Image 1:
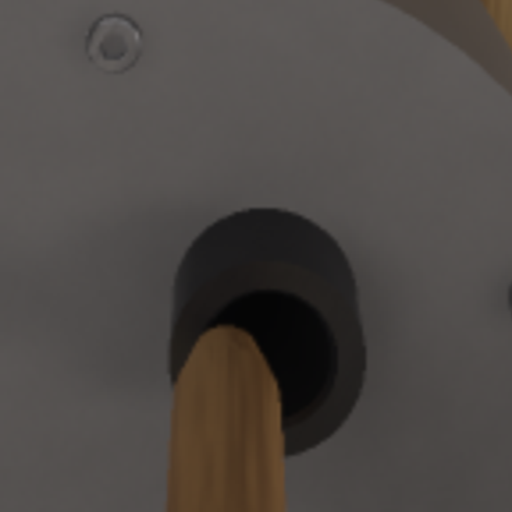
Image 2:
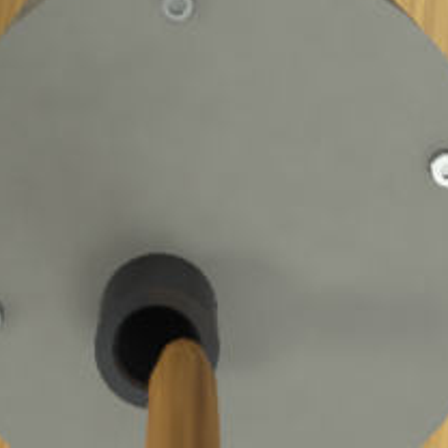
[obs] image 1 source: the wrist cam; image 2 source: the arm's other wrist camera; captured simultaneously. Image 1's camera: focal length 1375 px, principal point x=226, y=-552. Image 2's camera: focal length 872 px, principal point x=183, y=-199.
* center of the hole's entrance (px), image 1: x=267, y=359
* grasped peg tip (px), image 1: x=225, y=361
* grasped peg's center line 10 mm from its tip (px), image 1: x=225, y=444
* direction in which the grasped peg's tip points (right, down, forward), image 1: [0.00, 0.02, 1.00]
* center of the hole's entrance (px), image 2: x=156, y=348
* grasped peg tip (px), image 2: x=183, y=361
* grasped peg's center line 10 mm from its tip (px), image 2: x=183, y=415
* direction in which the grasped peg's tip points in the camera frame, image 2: [0.00, -0.02, 1.00]
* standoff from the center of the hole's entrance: 1.4 mm
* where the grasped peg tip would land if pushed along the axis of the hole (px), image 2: x=183, y=354
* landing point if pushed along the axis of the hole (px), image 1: x=225, y=350
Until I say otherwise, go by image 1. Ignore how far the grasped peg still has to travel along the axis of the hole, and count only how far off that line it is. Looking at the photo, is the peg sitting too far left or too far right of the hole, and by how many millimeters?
Too far left, 3.5 mm
